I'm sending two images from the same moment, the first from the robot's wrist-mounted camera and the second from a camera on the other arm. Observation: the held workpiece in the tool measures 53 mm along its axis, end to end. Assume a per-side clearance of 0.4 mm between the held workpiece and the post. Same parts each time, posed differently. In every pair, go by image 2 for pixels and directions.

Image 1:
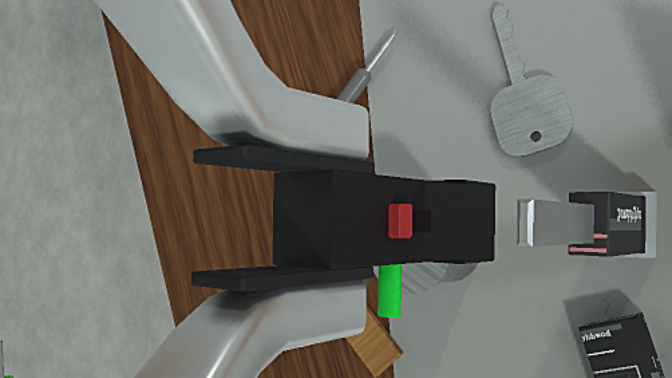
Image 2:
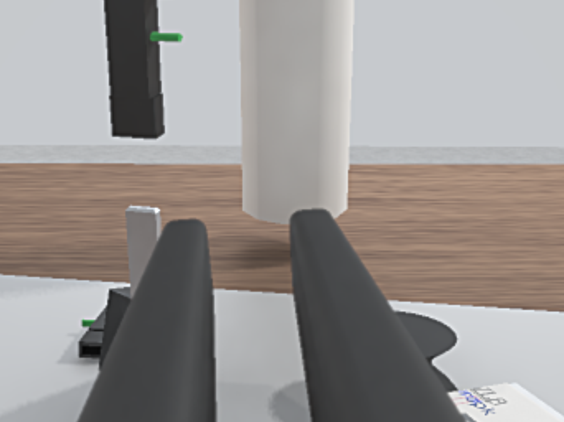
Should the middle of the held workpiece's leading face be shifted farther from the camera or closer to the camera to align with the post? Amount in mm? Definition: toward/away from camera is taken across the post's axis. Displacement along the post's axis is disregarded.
0.0 mm

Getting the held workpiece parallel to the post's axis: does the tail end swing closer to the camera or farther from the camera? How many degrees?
0°
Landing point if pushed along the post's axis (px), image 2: [142, 207]

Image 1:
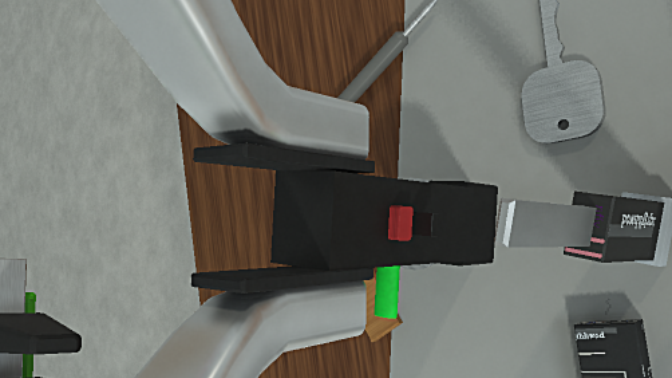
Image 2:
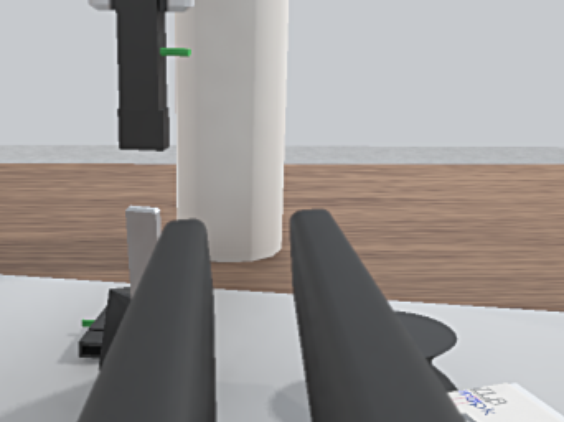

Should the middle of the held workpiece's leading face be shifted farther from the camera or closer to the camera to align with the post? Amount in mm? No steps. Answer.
Closer, 4.4 mm

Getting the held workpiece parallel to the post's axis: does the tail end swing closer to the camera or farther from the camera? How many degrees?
Closer, 5°
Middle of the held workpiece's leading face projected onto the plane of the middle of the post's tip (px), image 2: [147, 203]

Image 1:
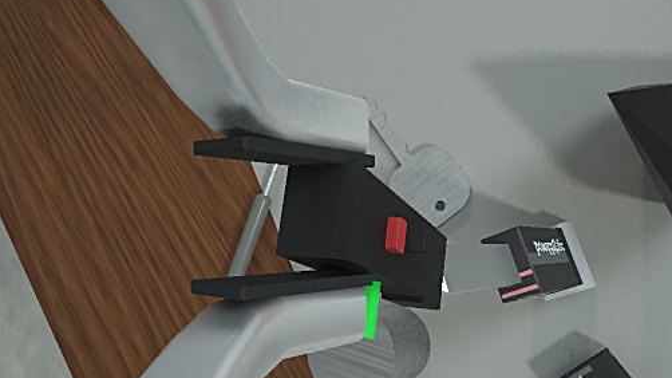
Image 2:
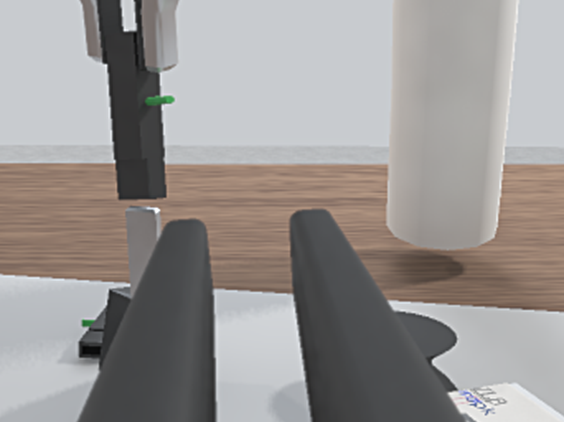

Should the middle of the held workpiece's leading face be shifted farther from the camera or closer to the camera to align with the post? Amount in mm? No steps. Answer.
Farther, 0.1 mm

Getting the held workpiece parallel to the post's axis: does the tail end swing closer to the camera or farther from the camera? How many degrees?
Closer, 15°
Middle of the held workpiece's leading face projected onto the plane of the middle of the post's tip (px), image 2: [142, 207]
